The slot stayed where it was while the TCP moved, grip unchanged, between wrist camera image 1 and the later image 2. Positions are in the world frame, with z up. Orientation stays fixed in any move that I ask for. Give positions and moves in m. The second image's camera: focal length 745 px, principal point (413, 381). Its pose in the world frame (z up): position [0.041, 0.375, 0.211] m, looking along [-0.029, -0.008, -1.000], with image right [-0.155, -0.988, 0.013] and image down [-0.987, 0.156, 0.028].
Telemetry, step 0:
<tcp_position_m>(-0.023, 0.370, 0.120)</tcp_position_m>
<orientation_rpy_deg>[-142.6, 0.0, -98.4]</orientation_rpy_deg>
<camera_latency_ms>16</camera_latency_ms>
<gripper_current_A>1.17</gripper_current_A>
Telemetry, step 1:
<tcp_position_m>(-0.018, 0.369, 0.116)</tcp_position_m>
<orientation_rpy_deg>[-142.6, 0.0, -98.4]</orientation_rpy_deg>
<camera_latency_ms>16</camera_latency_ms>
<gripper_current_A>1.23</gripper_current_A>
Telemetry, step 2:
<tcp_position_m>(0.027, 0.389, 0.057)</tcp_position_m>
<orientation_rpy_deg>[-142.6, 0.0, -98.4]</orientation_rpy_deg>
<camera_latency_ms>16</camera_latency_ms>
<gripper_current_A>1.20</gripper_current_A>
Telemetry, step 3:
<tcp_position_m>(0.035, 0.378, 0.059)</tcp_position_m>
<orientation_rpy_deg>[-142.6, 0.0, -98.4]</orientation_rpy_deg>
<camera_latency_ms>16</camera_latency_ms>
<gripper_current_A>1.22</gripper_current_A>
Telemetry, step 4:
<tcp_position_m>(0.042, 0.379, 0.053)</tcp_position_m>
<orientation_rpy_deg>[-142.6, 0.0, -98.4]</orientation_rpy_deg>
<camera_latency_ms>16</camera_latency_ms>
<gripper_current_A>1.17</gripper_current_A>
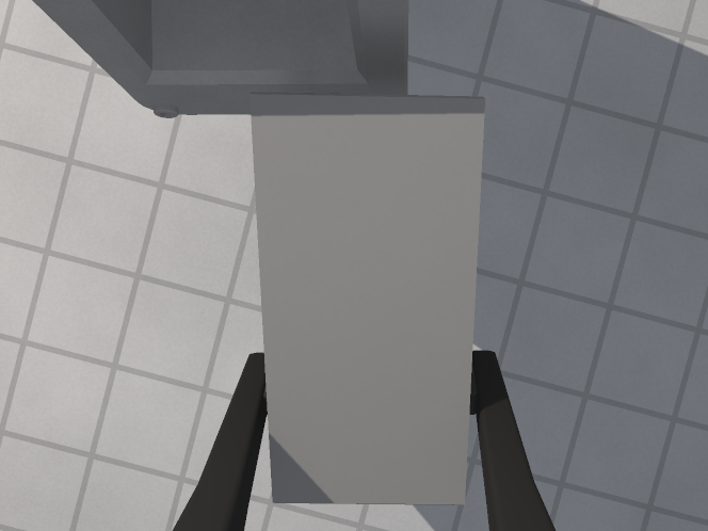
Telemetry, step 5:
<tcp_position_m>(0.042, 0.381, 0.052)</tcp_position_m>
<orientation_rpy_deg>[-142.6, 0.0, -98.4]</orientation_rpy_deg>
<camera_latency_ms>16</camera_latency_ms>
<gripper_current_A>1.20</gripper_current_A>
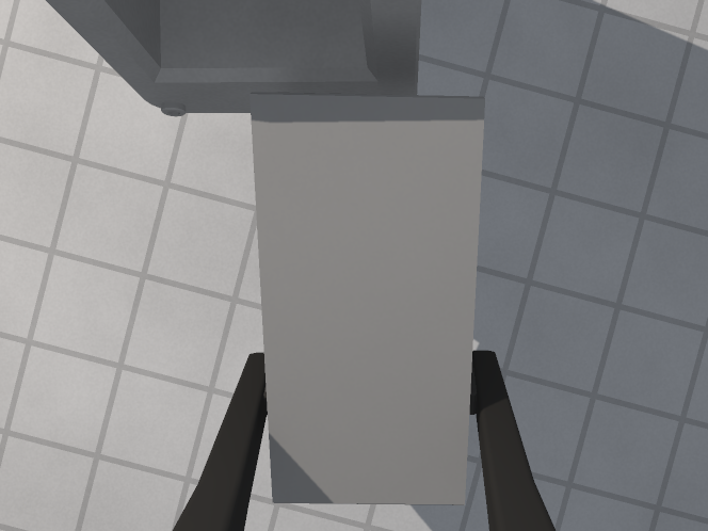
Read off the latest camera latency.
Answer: 16 ms
